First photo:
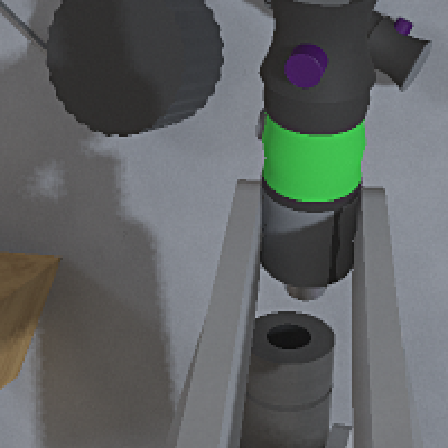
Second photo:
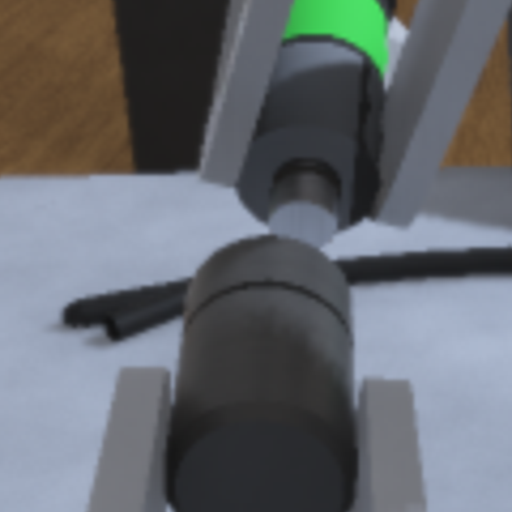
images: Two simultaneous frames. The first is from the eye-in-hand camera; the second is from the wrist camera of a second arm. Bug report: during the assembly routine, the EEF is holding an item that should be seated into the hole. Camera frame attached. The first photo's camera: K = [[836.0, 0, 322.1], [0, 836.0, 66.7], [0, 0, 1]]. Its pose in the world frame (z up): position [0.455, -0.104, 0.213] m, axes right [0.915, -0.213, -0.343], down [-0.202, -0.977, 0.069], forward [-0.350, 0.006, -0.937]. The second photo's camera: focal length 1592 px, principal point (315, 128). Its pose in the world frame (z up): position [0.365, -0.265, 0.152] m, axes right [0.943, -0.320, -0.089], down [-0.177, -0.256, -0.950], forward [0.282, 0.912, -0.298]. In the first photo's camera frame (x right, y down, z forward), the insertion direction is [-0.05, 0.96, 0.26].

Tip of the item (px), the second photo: (302, 227)
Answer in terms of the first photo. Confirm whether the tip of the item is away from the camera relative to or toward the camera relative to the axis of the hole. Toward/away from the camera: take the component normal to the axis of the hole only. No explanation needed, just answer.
Toward
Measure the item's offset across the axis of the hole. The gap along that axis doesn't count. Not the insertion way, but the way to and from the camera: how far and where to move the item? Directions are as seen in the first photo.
2.7 mm farther from the camera
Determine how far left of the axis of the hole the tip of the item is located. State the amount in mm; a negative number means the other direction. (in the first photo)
-2.1
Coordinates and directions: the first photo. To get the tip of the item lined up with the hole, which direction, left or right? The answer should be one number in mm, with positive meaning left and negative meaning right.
2.1
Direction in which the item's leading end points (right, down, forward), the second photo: [-0.07, 0.63, -0.77]
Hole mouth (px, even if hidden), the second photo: (269, 307)
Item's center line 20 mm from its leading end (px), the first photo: (311, 175)
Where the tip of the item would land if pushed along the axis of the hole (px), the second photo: (301, 287)
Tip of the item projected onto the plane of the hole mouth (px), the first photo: (302, 347)
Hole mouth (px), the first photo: (289, 336)
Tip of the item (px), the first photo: (305, 286)
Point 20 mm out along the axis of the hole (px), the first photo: (294, 217)
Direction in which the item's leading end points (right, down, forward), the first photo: [-0.05, 0.88, 0.48]
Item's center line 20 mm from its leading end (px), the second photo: (317, 91)
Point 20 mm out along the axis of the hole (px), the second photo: (275, 194)
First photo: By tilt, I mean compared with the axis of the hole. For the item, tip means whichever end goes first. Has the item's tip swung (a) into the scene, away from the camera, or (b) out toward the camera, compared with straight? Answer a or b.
a
